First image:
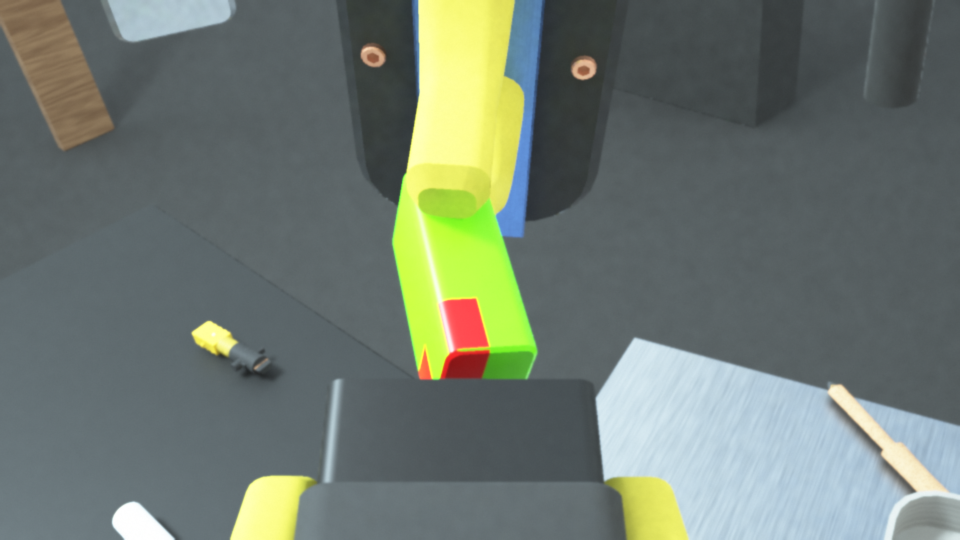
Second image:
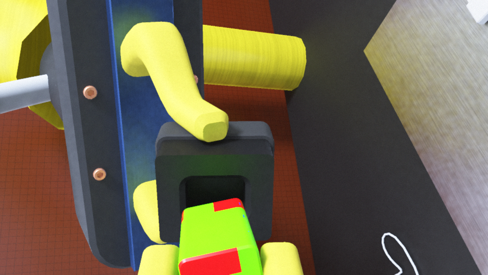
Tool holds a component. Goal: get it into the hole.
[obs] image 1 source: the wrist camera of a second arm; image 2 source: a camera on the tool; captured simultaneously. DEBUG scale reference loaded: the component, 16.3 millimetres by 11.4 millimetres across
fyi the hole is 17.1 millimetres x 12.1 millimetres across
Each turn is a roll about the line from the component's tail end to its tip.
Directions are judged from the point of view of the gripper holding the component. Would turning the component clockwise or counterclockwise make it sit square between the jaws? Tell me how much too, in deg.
Clockwise, 11 degrees

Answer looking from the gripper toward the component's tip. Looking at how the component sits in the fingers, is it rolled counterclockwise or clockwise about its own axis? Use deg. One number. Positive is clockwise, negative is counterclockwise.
-11

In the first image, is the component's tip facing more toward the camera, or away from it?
Toward

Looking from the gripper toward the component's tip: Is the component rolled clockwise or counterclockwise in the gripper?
Counterclockwise

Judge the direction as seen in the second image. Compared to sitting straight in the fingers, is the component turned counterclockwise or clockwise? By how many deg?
Counterclockwise, 11 degrees
